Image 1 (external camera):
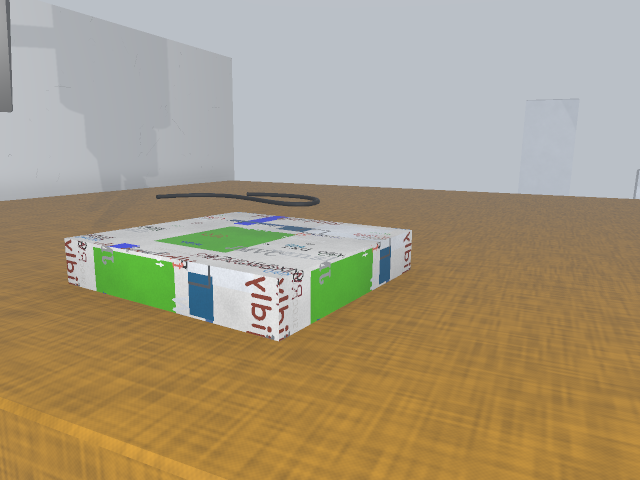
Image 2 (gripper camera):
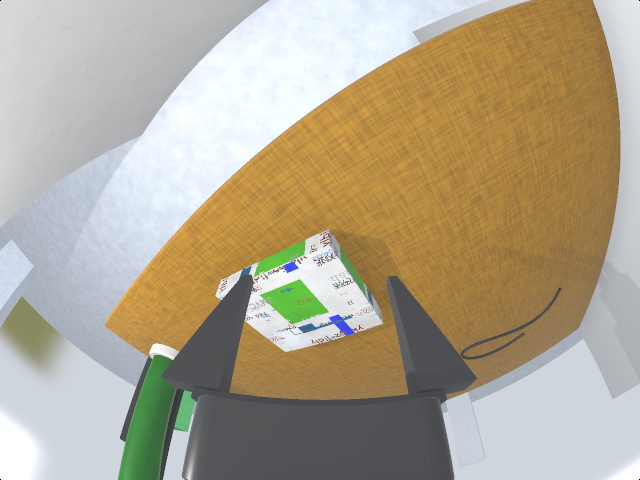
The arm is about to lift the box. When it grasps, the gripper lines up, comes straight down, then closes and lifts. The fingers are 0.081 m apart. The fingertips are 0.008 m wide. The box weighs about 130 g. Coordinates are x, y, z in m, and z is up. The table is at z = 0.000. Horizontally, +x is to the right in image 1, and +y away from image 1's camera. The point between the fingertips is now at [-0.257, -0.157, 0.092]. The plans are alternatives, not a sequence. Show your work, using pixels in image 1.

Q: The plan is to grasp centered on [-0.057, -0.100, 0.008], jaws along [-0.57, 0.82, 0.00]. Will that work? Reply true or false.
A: Open fingertips: [350, 247] and [441, 272]
Their height above the table: 0.008 m
Way in: clear.
The fingers overlap it by 0.018 m from their tips.
They meet a corner or a slope.
That's too steep for friction to hold.
Answer: false

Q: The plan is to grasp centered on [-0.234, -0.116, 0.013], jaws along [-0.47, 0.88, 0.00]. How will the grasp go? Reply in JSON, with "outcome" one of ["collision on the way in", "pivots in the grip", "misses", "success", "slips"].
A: Open fingertips: [93, 240] and [101, 267]
Their height above the table: 0.013 m
Way in: a finger hits the box at [105, 243].
Answer: {"outcome": "collision on the way in"}
